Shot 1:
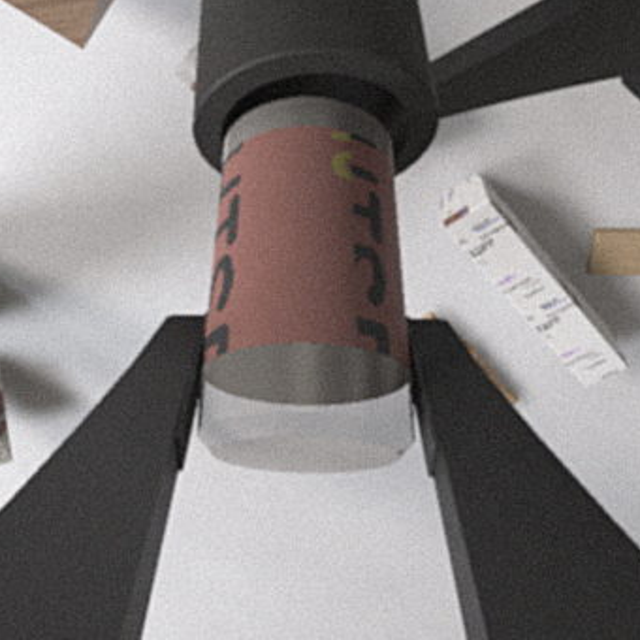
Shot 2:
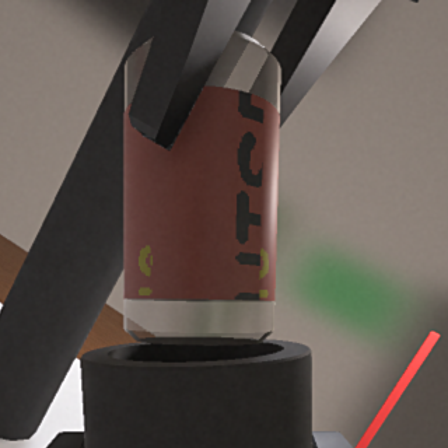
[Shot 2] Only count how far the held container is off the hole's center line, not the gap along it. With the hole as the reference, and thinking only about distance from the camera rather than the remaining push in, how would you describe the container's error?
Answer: Further from the camera than the target

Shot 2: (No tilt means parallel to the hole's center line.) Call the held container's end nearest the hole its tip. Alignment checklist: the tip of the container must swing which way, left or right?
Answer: right

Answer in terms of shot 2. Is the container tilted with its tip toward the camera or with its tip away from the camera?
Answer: It's tilted 1.8° with its tip toward the camera.

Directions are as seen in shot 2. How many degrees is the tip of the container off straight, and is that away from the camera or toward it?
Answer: 1.8°, toward the camera

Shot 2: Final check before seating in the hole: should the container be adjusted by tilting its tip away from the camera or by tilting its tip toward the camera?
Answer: It should be adjusted by tilting its tip 1.8° away from the camera.
